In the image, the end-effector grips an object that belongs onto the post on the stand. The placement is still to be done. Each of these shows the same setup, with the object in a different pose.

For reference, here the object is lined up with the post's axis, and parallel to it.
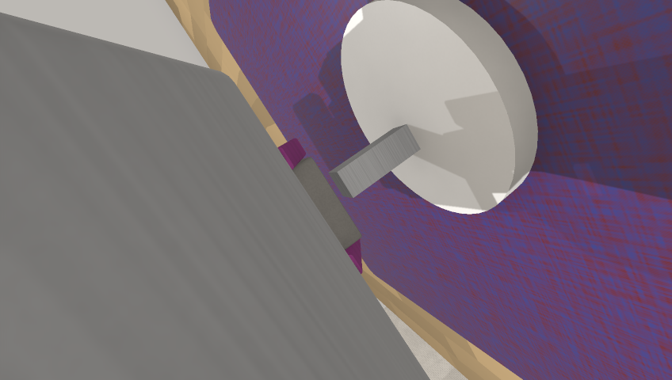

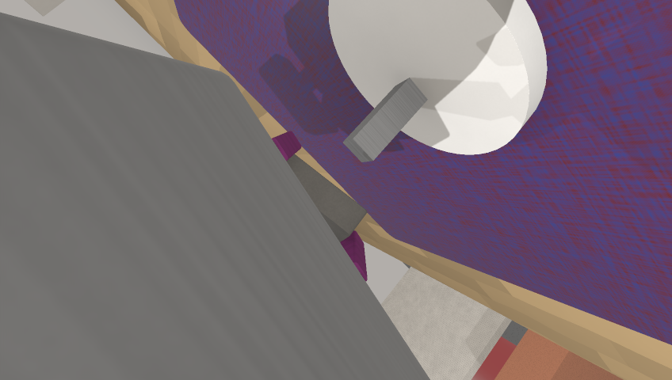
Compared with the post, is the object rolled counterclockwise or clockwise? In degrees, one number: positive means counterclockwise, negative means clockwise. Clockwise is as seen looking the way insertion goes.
18
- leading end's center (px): [324, 192]
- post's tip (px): [357, 151]

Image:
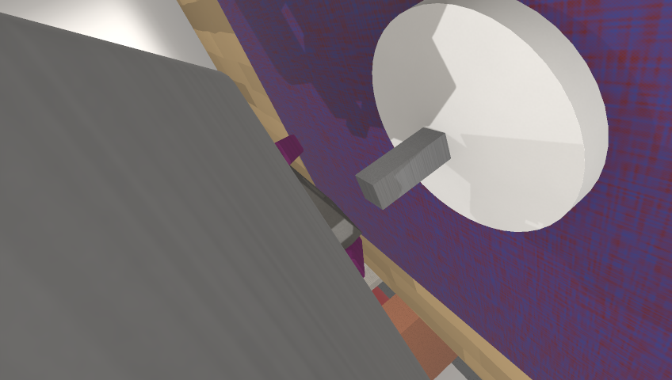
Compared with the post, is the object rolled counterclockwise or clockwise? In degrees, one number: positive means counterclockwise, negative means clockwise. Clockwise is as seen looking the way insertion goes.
6
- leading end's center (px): [318, 192]
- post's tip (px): [368, 192]

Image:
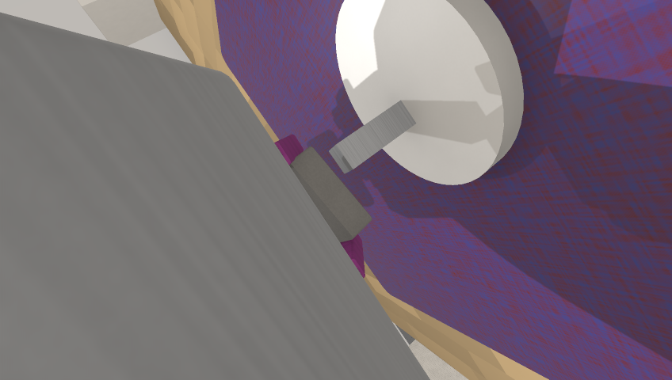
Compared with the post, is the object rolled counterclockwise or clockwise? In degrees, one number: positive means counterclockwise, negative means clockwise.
3
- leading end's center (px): [327, 193]
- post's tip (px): [340, 159]

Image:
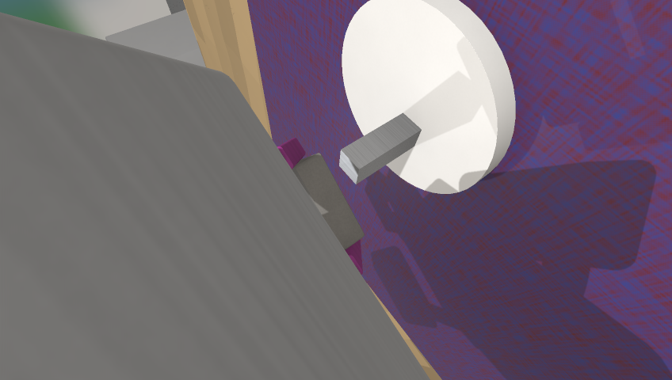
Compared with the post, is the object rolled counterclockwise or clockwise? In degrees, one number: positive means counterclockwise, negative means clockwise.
-34
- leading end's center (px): [326, 195]
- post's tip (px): [348, 167]
